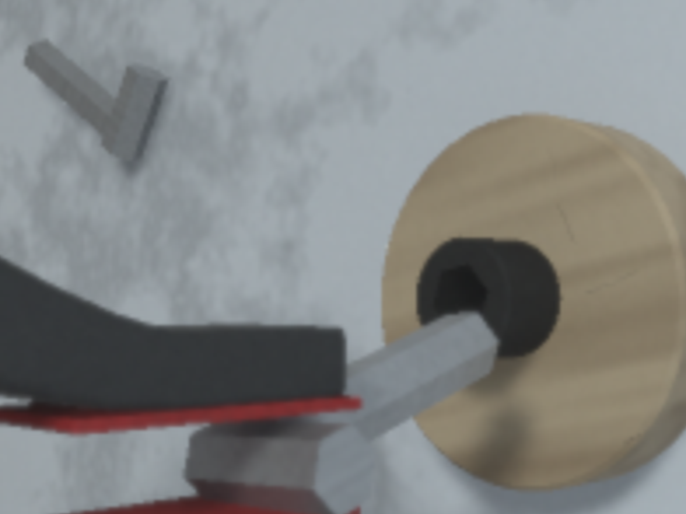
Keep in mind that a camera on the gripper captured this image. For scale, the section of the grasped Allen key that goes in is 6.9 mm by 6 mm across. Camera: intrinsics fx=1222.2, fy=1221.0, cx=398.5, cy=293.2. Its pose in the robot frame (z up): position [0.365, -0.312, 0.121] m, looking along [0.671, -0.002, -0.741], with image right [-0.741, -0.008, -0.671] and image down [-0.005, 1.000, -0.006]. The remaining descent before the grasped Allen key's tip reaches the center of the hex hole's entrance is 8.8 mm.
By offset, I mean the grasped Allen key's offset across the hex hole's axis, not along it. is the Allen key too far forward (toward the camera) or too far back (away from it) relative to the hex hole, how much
too far forward, 8.7 mm
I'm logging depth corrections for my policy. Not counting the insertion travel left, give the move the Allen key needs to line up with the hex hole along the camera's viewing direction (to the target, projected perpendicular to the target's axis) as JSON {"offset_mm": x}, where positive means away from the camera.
{"offset_mm": 8.7}
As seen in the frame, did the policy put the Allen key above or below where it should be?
Below
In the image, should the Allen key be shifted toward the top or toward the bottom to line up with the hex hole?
Toward the top
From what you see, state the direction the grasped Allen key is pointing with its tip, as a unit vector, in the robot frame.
[0.04, -0.28, -0.96]
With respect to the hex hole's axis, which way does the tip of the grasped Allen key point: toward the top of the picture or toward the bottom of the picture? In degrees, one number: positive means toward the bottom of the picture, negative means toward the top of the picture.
-17
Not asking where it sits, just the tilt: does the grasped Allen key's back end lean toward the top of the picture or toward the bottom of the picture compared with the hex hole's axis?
Down
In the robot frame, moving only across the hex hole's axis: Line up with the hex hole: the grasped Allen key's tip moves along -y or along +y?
-y
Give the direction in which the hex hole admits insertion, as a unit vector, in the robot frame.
[0.00, 0.00, -1.00]
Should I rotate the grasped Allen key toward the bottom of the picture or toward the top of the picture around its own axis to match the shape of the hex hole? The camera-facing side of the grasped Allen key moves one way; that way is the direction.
Up
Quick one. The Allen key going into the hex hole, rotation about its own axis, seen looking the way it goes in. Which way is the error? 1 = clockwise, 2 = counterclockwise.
1
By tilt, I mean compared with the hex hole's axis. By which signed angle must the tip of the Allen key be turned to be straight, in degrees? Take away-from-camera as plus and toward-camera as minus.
-2°
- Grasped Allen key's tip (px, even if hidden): [472, 341]
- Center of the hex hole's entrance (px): [459, 298]
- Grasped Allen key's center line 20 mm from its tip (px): [336, 414]
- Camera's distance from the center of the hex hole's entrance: 13.1 cm
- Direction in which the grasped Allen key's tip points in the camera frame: [0.62, -0.28, 0.73]
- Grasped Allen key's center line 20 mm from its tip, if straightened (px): [324, 347]
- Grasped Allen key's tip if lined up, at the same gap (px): [404, 298]
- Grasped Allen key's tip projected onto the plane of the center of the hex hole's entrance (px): [526, 339]
